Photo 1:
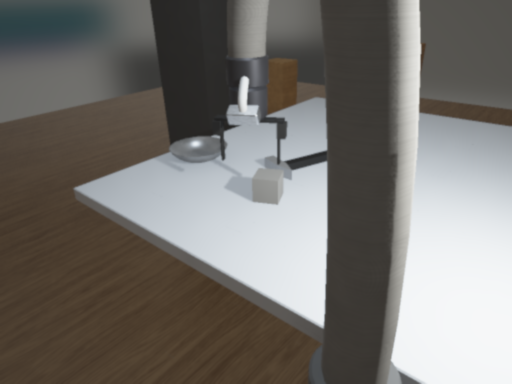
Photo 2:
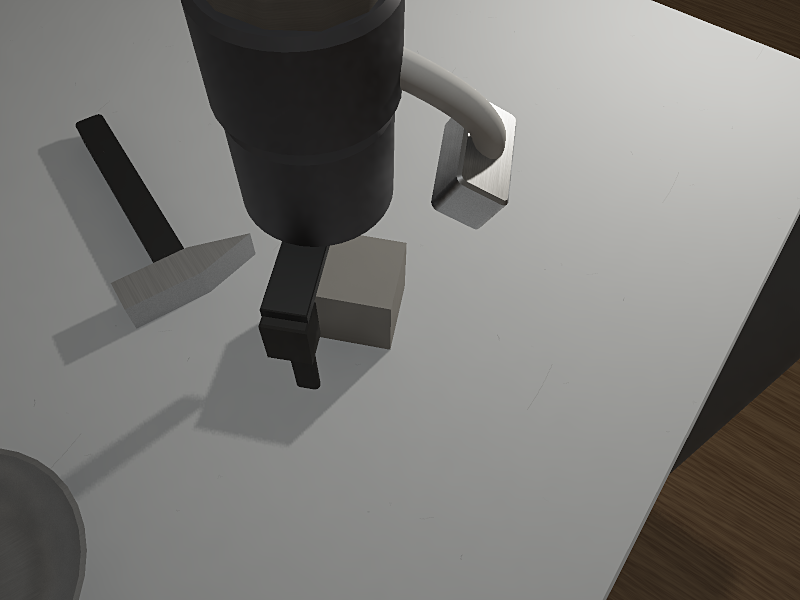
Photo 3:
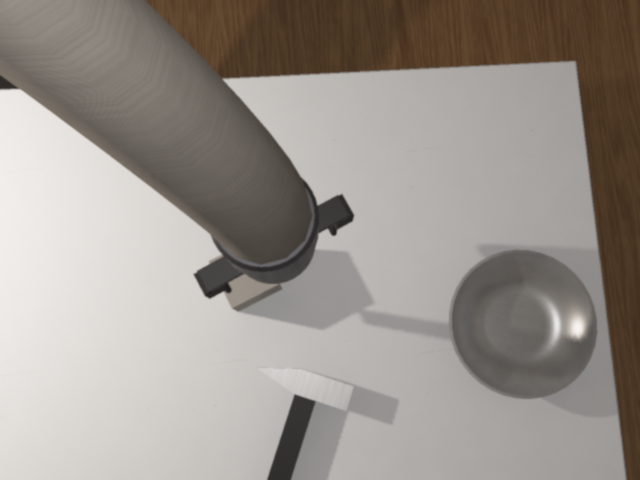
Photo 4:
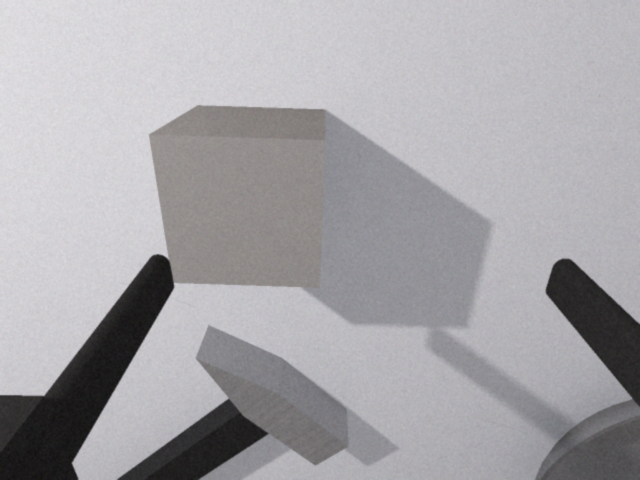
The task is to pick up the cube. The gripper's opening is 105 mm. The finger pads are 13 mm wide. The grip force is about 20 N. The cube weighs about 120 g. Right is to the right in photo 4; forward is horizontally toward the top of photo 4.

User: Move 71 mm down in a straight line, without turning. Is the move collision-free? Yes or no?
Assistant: No
